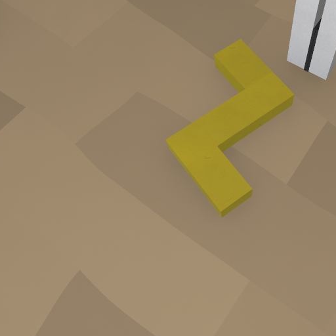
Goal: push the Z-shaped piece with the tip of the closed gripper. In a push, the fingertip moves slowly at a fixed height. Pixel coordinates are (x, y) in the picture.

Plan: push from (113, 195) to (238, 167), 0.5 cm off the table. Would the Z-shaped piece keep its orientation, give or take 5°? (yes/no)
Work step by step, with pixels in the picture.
In the picture, it goes mostly right.
The center of mass is at (231, 121).
The push's line passes below the center of mass.
Pushing right, below the center of mass, turns it counterclockwise.
Answer: no
